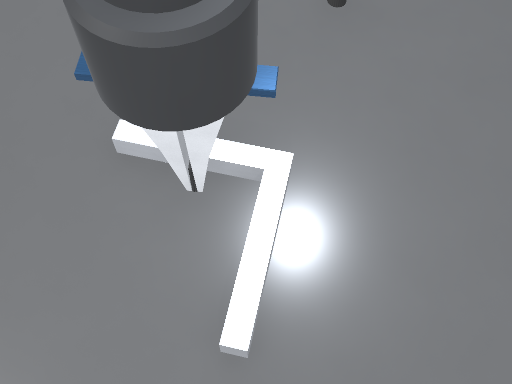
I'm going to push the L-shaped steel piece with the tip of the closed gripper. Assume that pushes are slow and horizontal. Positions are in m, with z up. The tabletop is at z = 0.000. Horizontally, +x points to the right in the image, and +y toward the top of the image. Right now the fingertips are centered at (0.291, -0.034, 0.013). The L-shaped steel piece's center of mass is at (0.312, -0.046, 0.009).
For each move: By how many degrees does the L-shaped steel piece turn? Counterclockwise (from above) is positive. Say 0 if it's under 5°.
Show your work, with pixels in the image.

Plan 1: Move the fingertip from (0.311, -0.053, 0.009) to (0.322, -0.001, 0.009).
Center of mass: (227, 201)
Path: (225, 210) to (243, 146)
The line of the push goes through the center of mass.
That leaves almost no lever to turn it.
Answer: 0
